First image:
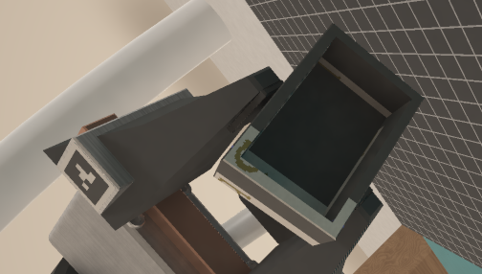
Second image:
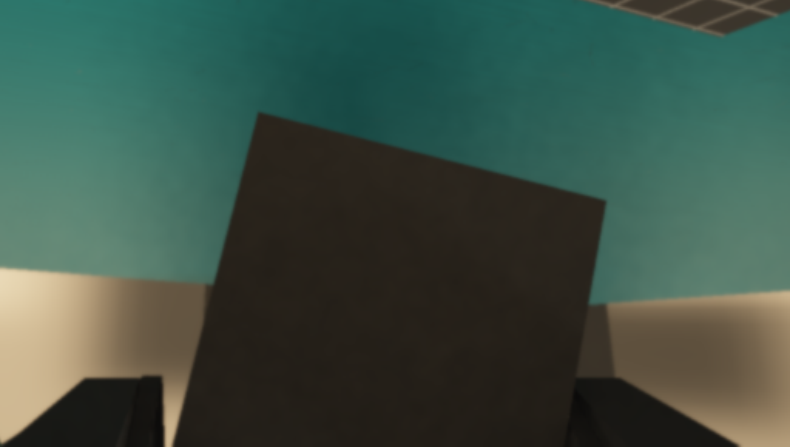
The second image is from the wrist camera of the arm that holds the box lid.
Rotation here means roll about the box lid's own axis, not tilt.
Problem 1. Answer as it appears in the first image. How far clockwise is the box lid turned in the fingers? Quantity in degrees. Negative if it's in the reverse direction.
-14
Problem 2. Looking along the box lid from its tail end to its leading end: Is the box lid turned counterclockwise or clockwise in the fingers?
clockwise
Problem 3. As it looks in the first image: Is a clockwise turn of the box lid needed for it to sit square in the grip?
yes
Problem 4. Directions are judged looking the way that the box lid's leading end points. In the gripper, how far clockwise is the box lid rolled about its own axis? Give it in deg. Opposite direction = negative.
14
